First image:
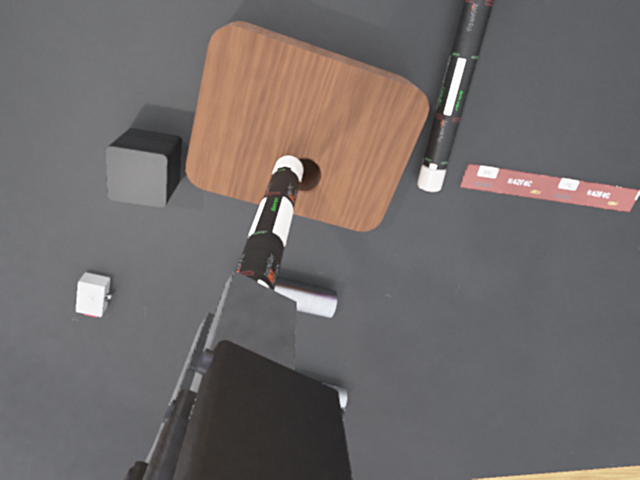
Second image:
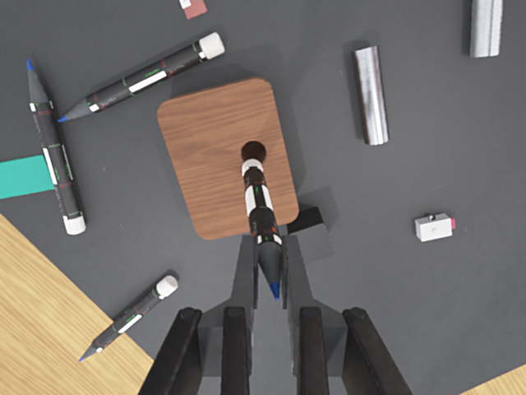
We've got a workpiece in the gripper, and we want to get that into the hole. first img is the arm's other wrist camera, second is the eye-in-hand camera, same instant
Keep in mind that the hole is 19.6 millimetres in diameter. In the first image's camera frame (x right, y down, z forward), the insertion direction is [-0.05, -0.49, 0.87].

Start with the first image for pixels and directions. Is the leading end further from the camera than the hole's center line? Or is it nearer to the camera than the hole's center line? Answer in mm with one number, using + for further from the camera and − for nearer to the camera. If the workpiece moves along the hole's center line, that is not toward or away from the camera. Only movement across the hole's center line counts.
-6.1

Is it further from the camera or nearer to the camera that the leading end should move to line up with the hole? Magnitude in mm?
6.1 mm further

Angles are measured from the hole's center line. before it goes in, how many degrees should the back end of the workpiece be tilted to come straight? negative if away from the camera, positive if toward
+2°

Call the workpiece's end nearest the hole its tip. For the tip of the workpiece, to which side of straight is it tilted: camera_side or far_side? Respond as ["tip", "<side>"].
["tip", "camera_side"]

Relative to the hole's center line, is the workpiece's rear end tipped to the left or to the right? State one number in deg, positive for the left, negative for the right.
+6

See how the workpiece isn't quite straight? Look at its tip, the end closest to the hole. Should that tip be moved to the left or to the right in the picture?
Left

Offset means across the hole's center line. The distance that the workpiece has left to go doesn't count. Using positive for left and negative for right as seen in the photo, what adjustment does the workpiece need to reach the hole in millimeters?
-8.1 mm

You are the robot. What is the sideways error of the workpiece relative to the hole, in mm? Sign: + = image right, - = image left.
-8.1 mm

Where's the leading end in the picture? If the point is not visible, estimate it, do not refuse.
(289, 168)

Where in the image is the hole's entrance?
(304, 175)

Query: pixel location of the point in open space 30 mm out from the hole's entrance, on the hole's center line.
(305, 197)

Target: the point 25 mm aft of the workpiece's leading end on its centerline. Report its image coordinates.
(283, 188)

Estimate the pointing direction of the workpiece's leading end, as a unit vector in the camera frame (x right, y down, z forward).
[0.06, -0.52, 0.85]

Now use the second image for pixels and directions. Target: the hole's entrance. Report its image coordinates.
(253, 153)

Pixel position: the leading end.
(252, 168)

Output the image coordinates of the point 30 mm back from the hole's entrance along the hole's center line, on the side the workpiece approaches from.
(252, 164)

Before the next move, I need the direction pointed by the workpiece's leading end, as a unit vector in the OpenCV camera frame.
[-0.10, -0.43, 0.90]

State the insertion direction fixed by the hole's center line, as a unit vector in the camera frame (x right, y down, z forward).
[0.00, -0.36, 0.93]

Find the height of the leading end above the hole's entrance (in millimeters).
5.0

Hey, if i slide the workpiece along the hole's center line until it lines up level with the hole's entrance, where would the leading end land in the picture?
(252, 166)

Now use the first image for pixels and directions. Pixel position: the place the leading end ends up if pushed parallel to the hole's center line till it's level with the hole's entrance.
(289, 165)

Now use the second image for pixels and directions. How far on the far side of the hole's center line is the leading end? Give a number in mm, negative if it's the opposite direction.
+10.1

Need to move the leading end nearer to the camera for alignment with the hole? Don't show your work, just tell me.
Yes

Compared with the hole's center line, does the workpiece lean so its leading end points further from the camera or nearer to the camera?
Nearer
